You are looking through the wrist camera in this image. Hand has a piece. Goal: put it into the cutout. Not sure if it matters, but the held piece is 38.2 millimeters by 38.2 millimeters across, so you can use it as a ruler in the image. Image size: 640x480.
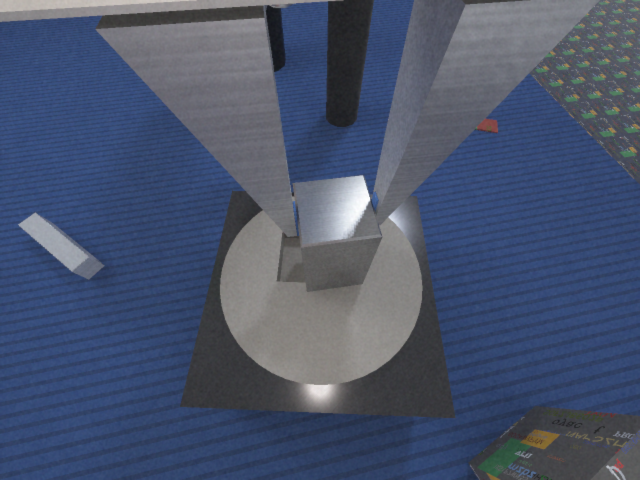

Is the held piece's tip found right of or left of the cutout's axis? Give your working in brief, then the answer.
Leading end at (330, 263), cutout at (308, 254)
Gap along the axis ≈ 1.5 mm
Pushed straight in, it lands at (330, 263)
Its miss has a component of 21.4 px right
Scale that way ≈ 1.38 px/mm
Offset = 21.4 / 1.38 = 15.5 mm
So: Right
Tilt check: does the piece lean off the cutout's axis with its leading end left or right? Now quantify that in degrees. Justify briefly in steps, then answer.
Leading end at (330, 263)
50 mm back along its center line: (333, 226)
If it were straight, that would be at (333, 226)
The difference has a component of 0.0 px right
At about 1.82 px/mm, that's 0.0 / 1.82 = 0.0 mm
Its top leans asin(0.0 / 50) = 0° that way
So: 0°
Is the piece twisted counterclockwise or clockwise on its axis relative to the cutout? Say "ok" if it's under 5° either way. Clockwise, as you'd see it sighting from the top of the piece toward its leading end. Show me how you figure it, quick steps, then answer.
Across its leading end, its midline runs from (305, 266) to (355, 259)
Matched to the cutout, that would run from (305, 262) to (355, 263)
So it's rolled about 10° counterclockwise
So: Counterclockwise
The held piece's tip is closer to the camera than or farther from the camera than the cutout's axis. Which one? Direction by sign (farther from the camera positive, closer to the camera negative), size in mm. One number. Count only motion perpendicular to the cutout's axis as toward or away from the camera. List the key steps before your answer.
Leading end at (330, 263), cutout at (308, 254)
Gap along the axis ≈ 1.5 mm
Pushed straight in, it lands at (330, 263)
Its miss has a component of 9.0 px closer to the camera
Scale that way ≈ 1.26 px/mm
Offset = 9.0 / 1.26 = 7.1 mm
So: -7.1
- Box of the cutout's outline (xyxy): [276, 229, 337, 283]
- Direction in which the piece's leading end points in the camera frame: [0.00, 0.48, 0.88]
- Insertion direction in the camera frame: [0.00, 0.48, 0.88]
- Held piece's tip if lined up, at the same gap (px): (308, 254)
